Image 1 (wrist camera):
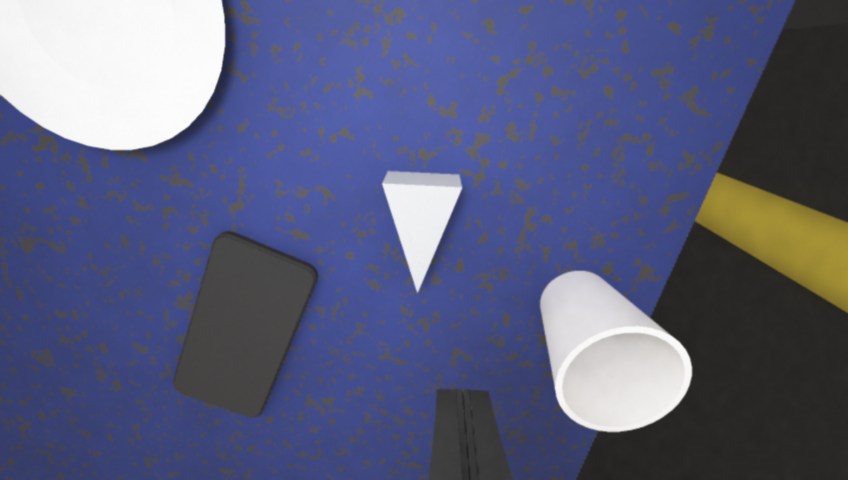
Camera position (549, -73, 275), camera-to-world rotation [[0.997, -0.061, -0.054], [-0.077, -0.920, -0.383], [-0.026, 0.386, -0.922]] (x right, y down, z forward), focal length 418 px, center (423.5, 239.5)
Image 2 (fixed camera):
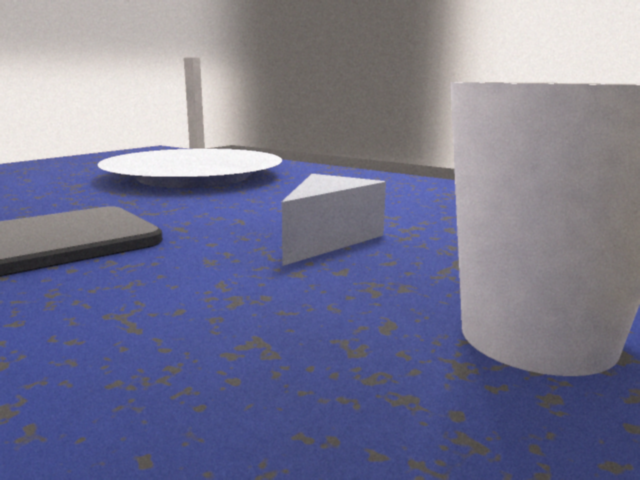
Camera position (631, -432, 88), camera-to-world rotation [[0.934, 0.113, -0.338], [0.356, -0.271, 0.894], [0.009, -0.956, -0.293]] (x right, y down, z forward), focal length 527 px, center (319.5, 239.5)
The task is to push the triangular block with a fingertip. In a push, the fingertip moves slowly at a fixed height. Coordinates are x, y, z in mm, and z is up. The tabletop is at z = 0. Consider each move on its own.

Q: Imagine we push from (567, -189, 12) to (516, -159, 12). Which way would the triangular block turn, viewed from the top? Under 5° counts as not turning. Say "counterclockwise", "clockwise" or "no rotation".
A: clockwise

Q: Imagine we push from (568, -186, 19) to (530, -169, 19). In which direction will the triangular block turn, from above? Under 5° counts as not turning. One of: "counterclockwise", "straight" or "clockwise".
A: clockwise

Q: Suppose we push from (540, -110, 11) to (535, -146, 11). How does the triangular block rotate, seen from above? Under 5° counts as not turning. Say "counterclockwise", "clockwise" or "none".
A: none
